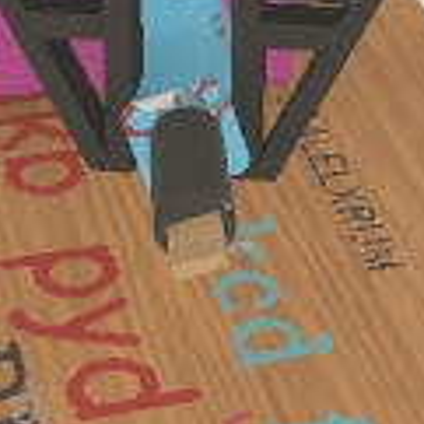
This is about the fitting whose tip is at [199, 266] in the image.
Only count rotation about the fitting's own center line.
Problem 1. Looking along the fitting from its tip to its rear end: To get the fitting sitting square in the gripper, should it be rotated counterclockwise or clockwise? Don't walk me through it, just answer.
Clockwise
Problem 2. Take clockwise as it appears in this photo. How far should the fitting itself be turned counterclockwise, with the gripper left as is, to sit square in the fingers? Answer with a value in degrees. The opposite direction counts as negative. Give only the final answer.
-18
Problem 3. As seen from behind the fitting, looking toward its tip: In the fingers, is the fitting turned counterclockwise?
No
